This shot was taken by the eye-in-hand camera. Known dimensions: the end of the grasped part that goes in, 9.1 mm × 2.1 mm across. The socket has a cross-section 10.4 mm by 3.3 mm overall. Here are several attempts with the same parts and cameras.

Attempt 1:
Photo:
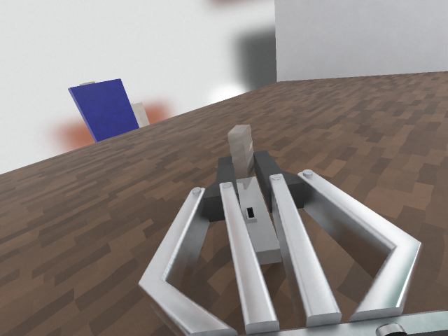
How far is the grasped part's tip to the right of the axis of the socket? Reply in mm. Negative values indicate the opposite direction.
0.0
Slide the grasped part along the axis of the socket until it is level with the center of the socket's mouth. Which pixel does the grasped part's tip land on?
(250, 212)
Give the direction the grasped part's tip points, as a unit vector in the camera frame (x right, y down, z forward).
[0.17, 0.87, 0.47]
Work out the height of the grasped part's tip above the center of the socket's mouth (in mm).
24.8 mm

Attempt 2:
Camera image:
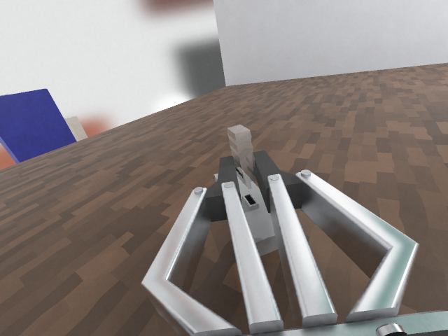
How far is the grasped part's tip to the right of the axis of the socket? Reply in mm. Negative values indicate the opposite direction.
-0.4
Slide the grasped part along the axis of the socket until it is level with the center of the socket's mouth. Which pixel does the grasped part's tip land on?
(249, 197)
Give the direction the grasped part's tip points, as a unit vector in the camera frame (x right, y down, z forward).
[0.20, 0.86, 0.46]
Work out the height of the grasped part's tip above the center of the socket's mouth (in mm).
9.9 mm

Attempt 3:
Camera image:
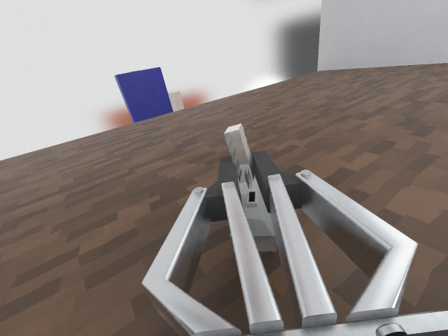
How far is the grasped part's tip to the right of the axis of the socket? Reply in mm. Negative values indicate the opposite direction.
0.0
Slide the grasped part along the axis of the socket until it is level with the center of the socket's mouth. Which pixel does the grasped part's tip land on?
(251, 196)
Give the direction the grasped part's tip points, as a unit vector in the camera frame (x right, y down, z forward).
[0.31, 0.88, 0.37]
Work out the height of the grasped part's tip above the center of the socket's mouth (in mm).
9.3 mm

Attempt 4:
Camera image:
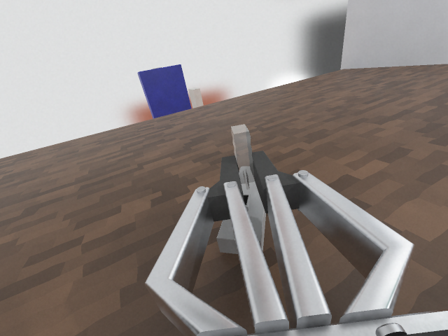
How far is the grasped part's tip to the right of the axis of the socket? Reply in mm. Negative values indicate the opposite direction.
3.0
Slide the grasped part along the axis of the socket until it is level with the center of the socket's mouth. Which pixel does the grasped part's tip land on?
(248, 197)
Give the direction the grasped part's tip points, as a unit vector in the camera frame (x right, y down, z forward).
[0.16, 0.86, 0.48]
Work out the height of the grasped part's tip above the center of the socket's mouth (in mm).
10.1 mm

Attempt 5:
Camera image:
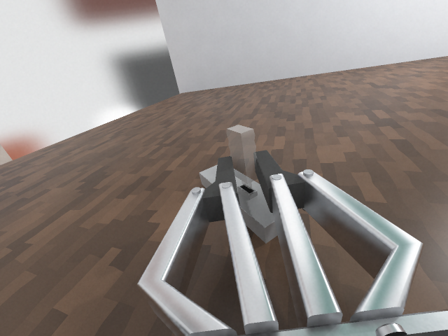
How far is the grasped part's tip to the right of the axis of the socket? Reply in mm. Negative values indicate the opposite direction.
0.2
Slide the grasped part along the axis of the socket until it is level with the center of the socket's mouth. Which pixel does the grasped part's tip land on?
(247, 188)
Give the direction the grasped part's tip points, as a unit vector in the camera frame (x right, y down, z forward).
[0.16, 0.86, 0.48]
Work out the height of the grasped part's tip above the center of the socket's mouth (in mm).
2.5 mm

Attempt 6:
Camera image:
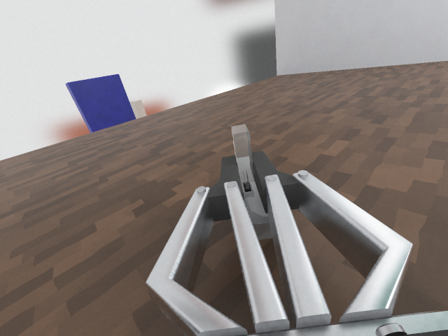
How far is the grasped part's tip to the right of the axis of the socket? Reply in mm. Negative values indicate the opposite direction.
0.0
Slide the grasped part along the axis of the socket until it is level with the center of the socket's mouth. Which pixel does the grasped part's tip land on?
(247, 186)
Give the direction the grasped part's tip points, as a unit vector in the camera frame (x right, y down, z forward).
[0.16, 0.86, 0.48]
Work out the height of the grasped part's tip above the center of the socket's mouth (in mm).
0.7 mm

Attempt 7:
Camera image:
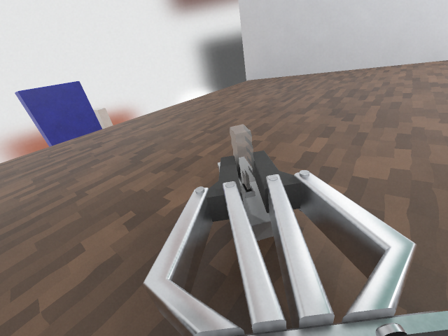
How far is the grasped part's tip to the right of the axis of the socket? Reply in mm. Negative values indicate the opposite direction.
0.1
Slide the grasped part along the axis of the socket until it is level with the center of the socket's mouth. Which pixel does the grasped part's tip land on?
(247, 187)
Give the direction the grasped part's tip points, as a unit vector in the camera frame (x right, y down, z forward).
[0.16, 0.86, 0.48]
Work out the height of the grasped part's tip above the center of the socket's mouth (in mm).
1.1 mm

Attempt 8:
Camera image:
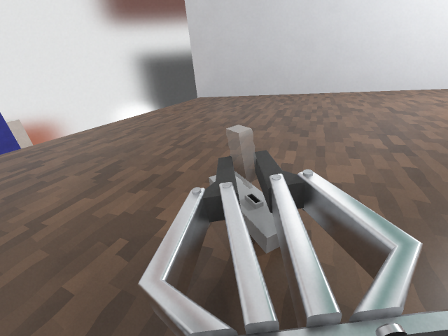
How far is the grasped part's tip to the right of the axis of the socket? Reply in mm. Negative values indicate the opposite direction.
-4.1
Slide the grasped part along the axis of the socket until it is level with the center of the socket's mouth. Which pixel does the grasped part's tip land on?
(248, 200)
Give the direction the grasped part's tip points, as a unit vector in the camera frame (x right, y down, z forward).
[0.19, 0.87, 0.46]
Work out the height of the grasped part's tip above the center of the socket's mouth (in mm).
12.0 mm
